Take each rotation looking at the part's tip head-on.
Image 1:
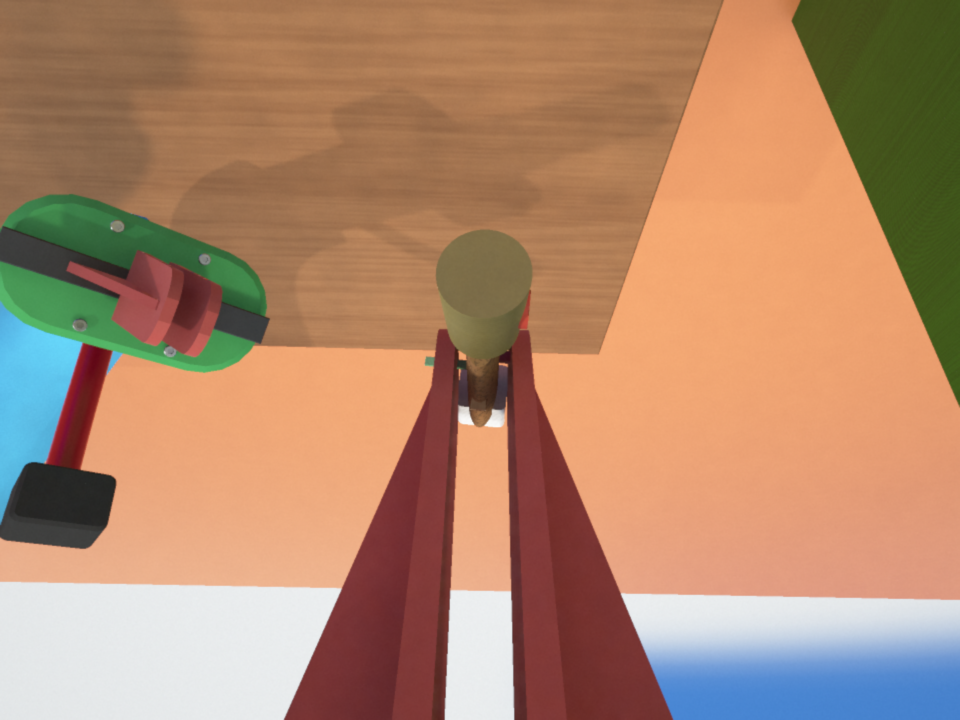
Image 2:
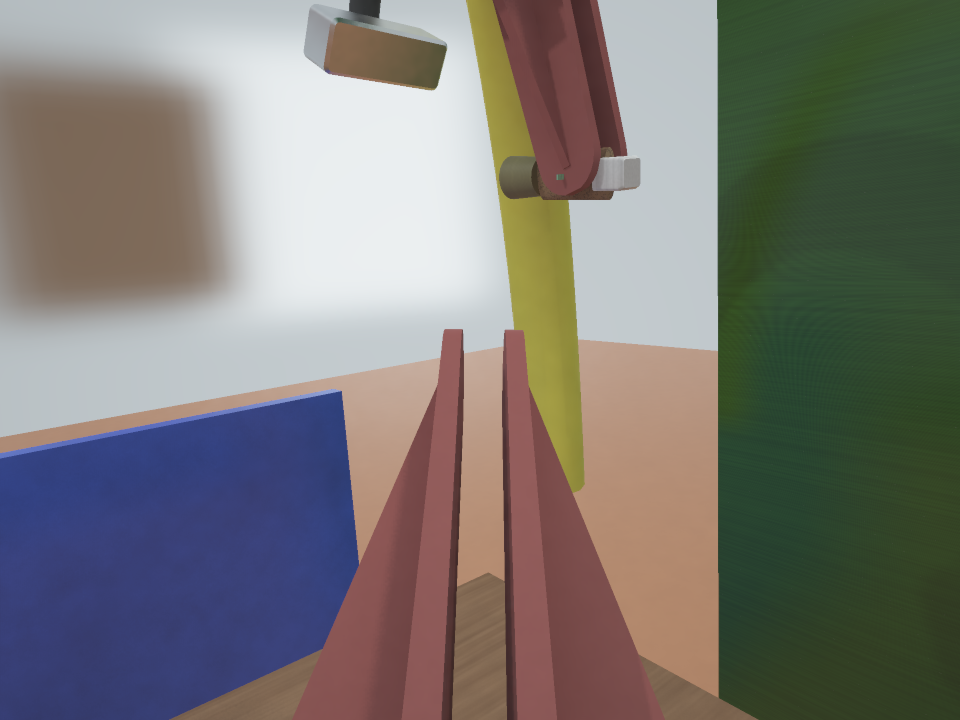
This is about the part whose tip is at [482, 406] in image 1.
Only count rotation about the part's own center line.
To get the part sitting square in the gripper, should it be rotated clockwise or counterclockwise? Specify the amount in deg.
5 degrees clockwise
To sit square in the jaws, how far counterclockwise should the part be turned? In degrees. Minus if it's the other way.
-5
